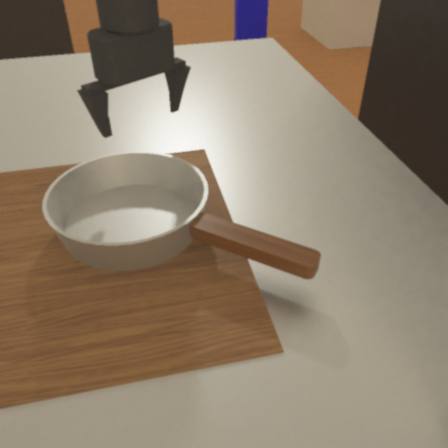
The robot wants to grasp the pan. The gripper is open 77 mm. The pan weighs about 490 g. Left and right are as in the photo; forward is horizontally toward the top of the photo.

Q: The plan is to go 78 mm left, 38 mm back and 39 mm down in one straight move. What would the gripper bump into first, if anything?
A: Nothing
